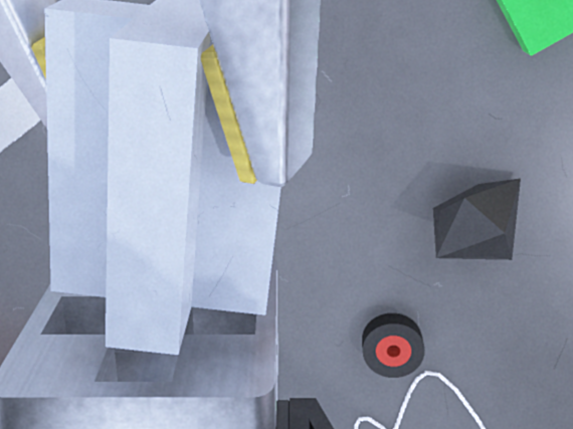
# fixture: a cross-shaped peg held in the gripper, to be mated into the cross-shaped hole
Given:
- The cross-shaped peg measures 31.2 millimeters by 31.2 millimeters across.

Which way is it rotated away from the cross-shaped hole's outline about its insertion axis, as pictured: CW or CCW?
CW
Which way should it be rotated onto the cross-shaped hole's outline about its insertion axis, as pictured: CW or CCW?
CCW
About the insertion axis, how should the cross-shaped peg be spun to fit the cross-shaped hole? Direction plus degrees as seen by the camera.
CCW 2°
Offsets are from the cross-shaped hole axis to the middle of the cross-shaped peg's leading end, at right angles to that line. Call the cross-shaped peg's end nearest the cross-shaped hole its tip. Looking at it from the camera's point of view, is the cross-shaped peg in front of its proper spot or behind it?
front
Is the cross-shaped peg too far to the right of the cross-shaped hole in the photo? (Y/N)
Y
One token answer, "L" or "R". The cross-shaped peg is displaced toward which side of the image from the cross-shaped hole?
R
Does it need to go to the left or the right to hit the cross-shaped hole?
left
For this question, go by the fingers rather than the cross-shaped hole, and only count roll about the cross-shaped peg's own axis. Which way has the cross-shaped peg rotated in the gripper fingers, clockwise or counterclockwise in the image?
Counterclockwise
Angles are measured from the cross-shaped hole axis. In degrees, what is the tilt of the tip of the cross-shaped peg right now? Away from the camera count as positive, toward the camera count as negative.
+3°
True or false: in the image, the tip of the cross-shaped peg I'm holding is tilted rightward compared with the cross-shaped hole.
False
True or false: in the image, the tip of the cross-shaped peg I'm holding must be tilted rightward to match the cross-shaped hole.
True
